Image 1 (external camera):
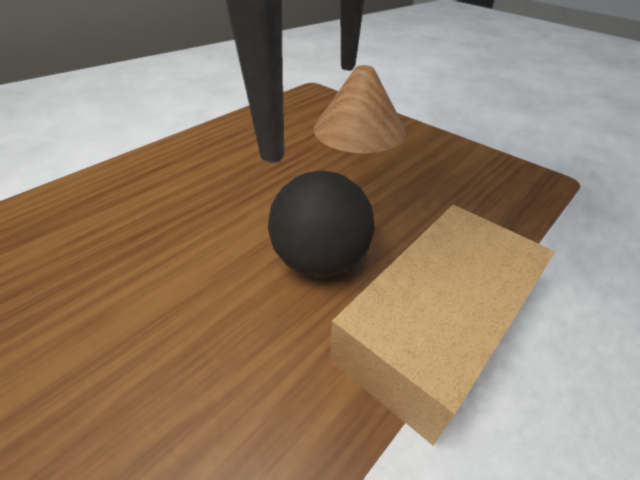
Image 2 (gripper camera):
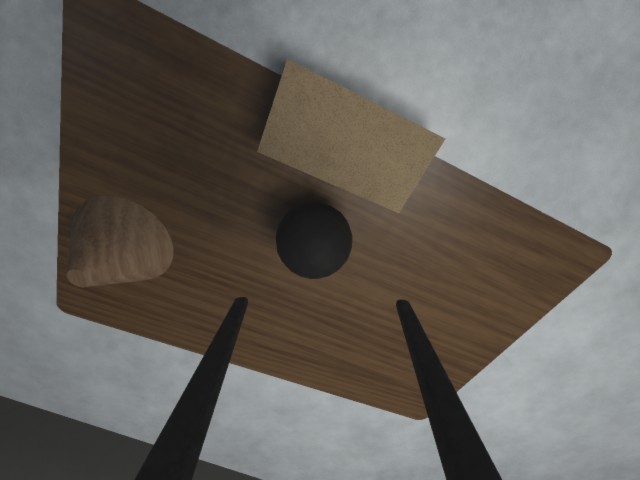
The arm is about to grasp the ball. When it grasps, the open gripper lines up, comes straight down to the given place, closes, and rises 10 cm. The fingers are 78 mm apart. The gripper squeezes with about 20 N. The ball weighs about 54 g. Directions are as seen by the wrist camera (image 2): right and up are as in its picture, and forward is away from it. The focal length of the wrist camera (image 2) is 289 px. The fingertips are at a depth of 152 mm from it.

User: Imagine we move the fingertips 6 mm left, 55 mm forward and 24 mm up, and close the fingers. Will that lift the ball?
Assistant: Yes
